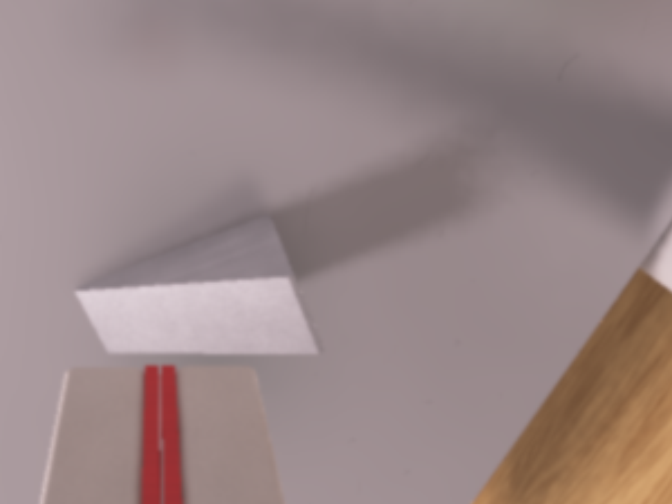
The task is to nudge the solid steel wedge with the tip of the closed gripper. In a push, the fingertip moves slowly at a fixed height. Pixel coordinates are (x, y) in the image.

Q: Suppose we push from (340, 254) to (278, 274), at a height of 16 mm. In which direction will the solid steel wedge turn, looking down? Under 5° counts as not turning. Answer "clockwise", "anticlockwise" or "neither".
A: neither
